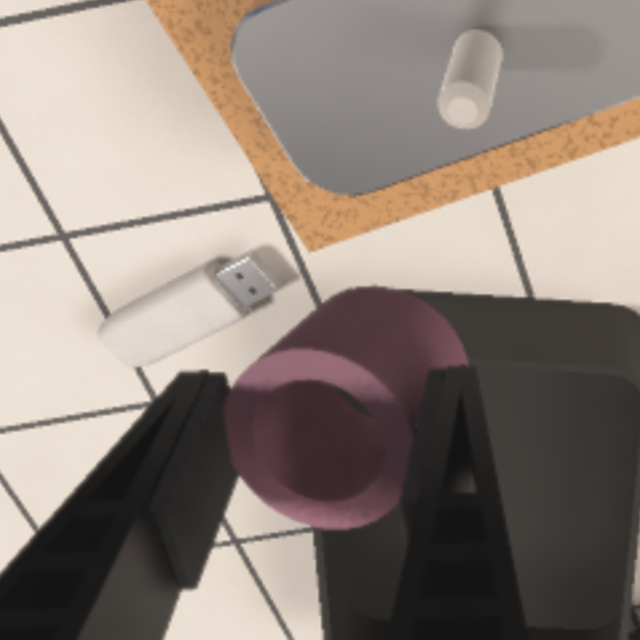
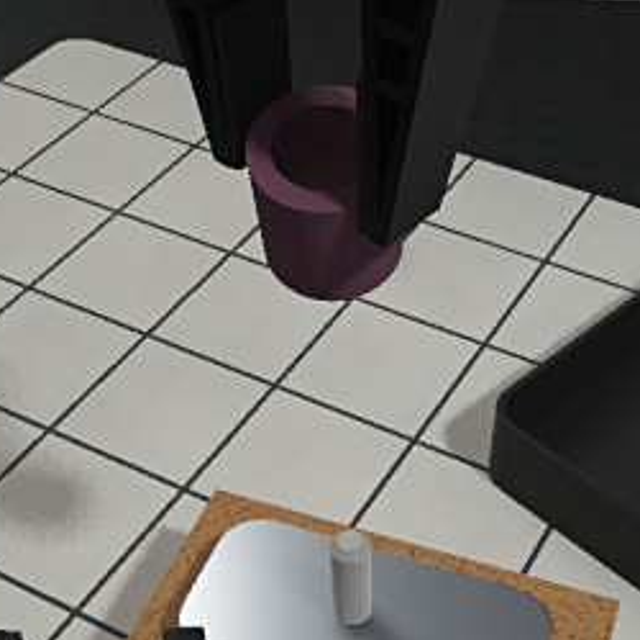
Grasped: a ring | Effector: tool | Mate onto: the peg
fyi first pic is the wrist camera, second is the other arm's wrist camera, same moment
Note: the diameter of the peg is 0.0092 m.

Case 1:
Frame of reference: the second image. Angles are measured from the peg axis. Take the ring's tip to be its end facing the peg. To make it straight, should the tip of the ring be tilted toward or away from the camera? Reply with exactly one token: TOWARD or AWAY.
TOWARD
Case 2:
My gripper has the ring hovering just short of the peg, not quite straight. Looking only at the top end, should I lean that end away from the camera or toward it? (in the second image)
Away from the camera.
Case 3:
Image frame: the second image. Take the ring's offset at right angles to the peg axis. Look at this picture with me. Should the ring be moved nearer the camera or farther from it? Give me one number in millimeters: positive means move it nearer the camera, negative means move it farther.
-2 mm
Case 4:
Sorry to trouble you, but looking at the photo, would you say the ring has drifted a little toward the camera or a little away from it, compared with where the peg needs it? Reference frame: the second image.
toward
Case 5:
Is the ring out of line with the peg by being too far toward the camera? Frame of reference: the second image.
Yes
